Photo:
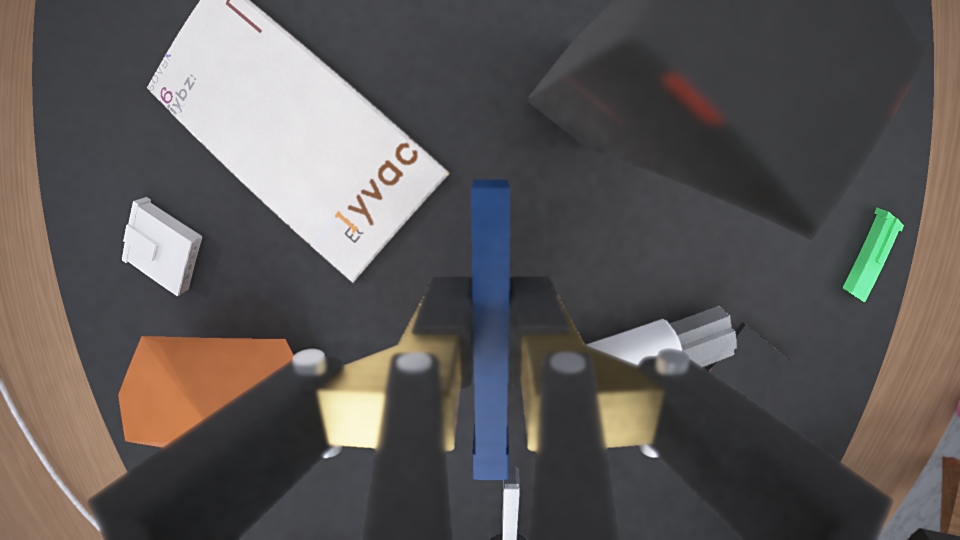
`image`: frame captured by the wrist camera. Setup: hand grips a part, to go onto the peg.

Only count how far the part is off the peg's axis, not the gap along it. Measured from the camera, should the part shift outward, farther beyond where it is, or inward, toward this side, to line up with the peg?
Inward
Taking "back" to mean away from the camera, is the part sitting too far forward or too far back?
too far back
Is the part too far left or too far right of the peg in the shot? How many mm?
Left, 5 mm
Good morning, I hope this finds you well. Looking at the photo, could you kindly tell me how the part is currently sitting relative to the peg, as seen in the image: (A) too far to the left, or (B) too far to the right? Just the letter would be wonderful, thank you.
A
